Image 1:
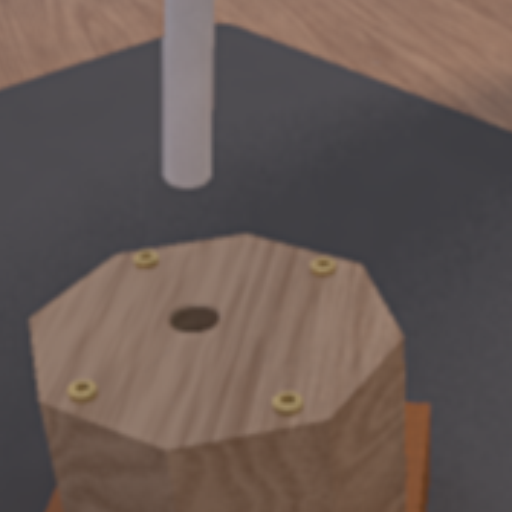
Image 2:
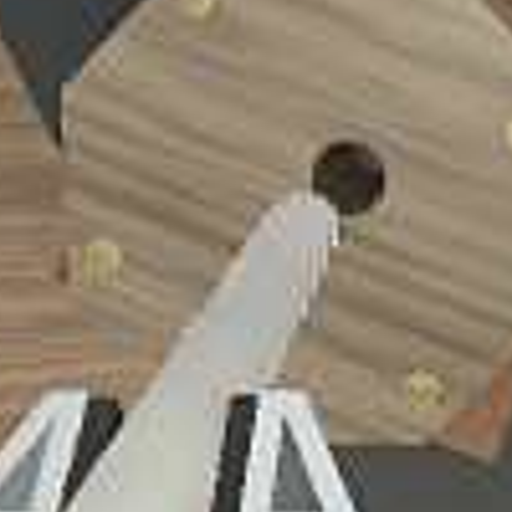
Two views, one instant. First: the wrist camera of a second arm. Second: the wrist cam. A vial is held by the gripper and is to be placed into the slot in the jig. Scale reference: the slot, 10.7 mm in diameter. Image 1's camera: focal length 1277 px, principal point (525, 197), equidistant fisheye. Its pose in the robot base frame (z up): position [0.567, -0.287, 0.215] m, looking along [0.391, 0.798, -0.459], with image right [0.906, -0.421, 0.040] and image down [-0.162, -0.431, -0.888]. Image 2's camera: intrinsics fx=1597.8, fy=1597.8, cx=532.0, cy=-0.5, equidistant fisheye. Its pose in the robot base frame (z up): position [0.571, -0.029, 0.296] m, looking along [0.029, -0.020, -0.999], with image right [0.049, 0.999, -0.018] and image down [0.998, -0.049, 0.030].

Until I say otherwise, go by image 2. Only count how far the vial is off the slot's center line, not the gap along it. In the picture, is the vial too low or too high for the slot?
It's too low in the picture.
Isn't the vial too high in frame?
No
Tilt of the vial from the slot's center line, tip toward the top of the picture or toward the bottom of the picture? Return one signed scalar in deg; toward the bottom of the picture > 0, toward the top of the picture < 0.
-5
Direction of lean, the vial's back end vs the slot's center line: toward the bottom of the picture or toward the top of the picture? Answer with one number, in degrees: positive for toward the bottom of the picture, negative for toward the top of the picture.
5
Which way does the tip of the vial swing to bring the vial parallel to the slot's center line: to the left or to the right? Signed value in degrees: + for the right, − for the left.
1
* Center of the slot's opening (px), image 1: (194, 317)
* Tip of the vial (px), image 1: (187, 178)
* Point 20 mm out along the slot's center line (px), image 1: (186, 233)
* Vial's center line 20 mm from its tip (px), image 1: (188, 82)
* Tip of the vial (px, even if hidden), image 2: (304, 225)
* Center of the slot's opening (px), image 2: (347, 179)
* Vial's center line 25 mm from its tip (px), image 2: (271, 283)
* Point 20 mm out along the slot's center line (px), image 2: (326, 201)
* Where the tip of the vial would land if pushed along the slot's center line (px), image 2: (340, 187)
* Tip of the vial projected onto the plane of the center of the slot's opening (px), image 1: (200, 318)
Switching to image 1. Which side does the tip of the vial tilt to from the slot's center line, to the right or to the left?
Left
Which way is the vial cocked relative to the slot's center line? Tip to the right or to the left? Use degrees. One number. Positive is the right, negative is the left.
-5
